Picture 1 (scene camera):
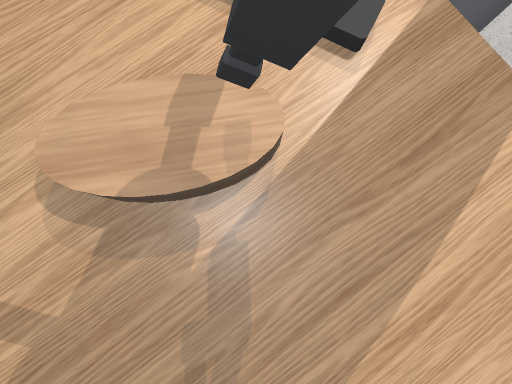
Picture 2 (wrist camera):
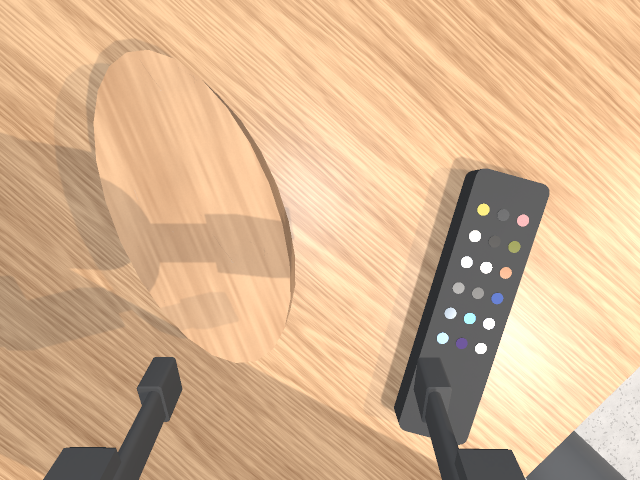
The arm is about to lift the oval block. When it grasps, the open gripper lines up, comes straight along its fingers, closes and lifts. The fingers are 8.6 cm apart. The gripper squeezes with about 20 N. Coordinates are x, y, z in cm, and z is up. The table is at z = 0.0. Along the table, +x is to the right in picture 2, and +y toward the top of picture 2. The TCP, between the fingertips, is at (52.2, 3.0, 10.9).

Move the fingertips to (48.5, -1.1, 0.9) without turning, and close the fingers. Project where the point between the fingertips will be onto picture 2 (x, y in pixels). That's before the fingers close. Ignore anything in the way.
(250, 363)

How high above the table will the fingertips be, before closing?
0.9 cm

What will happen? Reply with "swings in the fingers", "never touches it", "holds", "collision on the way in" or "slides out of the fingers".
never touches it
